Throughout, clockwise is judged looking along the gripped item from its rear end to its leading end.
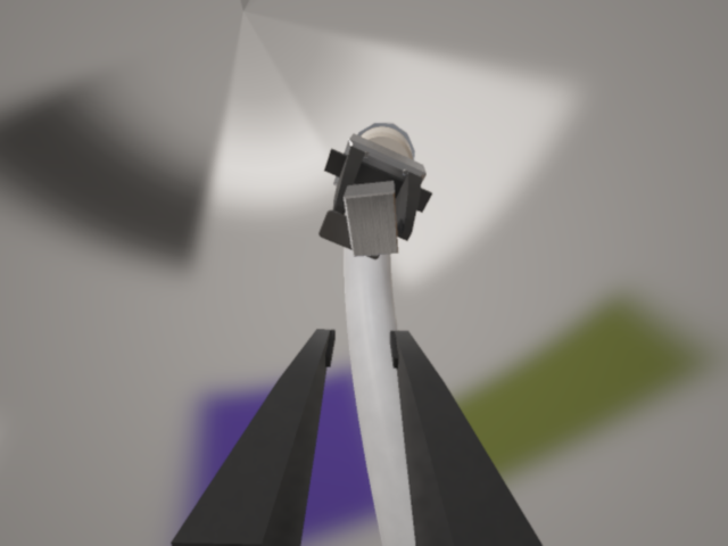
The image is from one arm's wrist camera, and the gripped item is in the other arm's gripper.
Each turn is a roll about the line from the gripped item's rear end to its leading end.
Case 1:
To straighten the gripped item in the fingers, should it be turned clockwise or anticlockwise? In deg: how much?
28.9° anticlockwise
